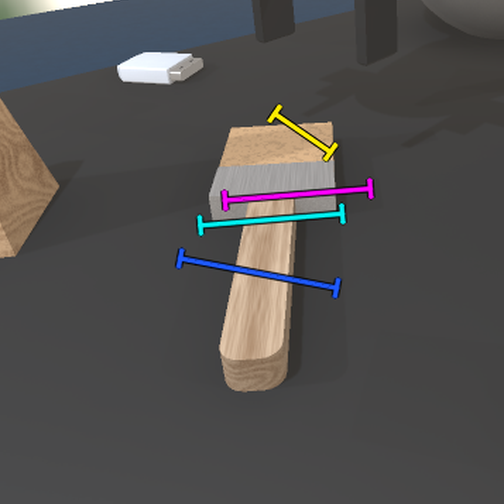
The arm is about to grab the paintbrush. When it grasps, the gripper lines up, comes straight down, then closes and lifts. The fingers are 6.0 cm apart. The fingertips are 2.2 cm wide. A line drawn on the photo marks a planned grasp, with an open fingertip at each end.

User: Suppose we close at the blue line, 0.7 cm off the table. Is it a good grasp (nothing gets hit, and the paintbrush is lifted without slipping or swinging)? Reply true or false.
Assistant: true
